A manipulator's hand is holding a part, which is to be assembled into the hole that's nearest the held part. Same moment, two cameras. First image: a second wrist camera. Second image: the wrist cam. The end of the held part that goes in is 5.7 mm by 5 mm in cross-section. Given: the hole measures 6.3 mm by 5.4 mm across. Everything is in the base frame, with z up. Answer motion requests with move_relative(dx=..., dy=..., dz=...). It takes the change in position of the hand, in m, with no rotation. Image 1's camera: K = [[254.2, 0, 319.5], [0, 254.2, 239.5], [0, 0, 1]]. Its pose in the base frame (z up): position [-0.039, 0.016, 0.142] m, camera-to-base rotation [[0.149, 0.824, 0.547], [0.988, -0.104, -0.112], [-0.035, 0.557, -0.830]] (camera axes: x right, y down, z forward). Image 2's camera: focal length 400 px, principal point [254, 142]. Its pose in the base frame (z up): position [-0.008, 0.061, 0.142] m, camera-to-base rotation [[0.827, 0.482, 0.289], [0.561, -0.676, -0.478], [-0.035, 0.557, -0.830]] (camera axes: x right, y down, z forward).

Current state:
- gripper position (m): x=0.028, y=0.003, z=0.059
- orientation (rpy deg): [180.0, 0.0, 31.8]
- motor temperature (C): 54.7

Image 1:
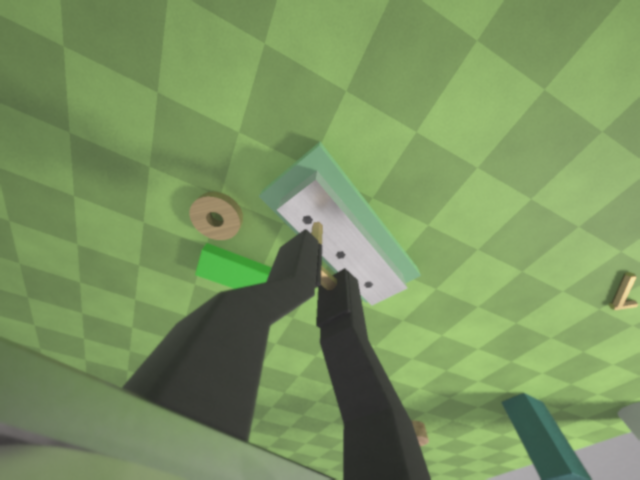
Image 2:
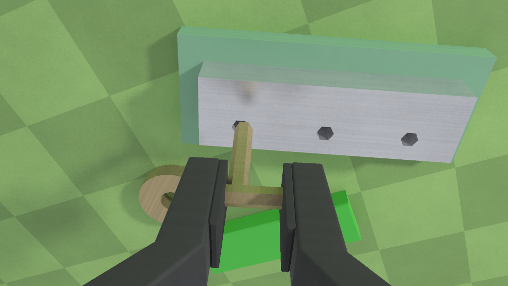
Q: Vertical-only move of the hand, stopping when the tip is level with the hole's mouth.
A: move_relative(dx=0.000, dy=0.000, dz=-0.010)
